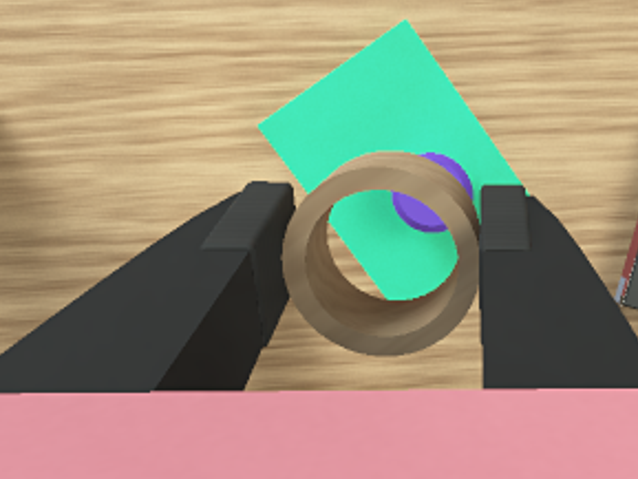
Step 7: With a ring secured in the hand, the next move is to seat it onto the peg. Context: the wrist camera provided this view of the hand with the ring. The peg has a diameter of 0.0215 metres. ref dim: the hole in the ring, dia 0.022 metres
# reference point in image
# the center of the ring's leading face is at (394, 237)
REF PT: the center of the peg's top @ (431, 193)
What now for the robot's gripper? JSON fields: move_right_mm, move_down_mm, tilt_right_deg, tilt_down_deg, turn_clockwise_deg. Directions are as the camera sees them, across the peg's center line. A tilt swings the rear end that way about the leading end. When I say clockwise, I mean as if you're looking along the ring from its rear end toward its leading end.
{"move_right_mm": 0.2, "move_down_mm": -8.5, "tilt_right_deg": 0, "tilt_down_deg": -11, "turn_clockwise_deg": 0}
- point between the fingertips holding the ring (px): (390, 228)
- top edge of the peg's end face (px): (430, 159)
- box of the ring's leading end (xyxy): [307, 150, 480, 318]
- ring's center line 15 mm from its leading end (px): (384, 259)
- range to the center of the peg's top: 23.0 cm
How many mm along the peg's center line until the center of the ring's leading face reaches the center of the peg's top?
Can't tell exactly when looking along the axis: roughly 74 to 98 mm. A side view would help.
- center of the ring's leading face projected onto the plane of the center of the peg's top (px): (431, 225)
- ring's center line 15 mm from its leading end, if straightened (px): (383, 240)
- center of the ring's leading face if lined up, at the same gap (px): (394, 185)
